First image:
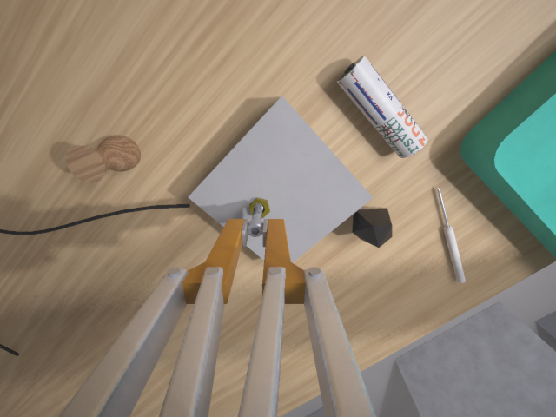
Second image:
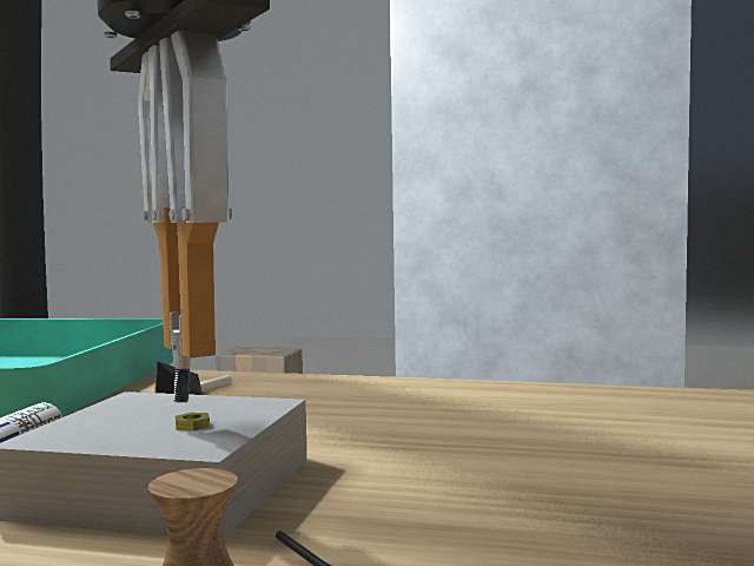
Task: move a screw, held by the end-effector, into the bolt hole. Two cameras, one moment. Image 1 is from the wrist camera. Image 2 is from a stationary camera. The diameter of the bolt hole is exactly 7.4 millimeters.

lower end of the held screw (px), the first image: (258, 207)
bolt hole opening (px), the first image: (259, 209)
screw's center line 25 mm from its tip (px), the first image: (255, 227)
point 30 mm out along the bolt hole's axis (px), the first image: (256, 229)
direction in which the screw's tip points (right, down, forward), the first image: [0.00, -0.47, 0.88]
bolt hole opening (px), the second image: (192, 416)
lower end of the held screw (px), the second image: (181, 401)
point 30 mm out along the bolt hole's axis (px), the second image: (189, 342)
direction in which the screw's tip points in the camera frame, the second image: [-0.06, 1.00, 0.04]
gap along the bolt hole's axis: 6.8 mm
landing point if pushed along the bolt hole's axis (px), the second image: (181, 418)
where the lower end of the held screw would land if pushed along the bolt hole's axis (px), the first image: (259, 203)
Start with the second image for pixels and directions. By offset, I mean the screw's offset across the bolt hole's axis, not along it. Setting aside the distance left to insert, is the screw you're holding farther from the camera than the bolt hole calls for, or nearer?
Nearer
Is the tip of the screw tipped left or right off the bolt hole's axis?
left
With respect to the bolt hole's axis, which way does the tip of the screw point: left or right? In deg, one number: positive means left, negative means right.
5
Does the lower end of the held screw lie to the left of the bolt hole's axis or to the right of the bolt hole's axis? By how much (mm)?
left, 4.0 mm
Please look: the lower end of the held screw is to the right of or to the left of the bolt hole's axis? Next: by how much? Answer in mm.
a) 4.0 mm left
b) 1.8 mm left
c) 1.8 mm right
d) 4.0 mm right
a
